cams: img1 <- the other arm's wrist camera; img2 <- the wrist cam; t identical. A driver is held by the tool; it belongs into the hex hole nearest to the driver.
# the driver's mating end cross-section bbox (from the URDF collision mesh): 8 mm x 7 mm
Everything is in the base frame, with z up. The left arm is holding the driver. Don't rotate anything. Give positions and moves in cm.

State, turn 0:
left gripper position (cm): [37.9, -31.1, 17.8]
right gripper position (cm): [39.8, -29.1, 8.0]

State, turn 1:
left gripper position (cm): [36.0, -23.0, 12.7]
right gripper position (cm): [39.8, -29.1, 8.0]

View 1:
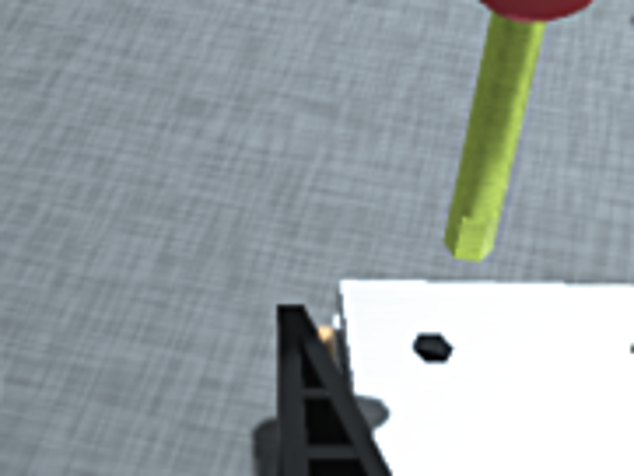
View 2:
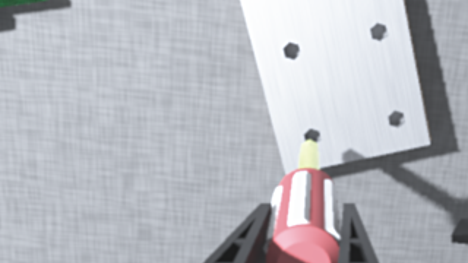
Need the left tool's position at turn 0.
[37.9, -31.1, 17.8]

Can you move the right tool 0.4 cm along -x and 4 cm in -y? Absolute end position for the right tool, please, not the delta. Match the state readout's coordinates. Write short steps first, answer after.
Now at [39.8, -29.1, 8.0]
Move by [-0.4, -4.0, 0.0]
x: 39.8 - 0.4 = 39.4
y: -29.1 - 4.0 = -33.1
z: 8.0 + 0.0 = 8.0
Answer: [39.4, -33.1, 8.0]
